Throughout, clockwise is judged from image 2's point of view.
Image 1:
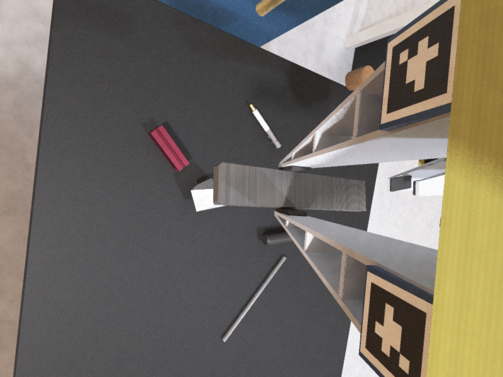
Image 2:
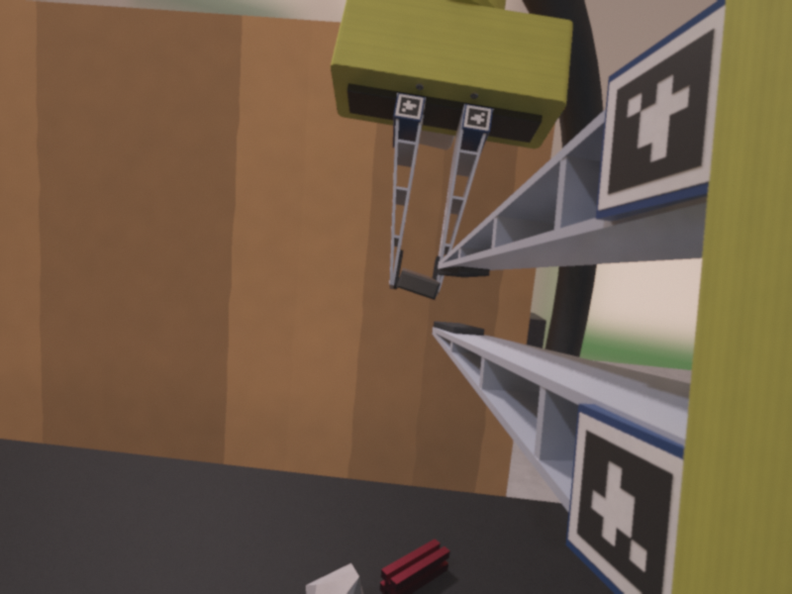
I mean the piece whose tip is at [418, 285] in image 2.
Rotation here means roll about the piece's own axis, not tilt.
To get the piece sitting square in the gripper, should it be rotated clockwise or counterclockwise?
Counterclockwise
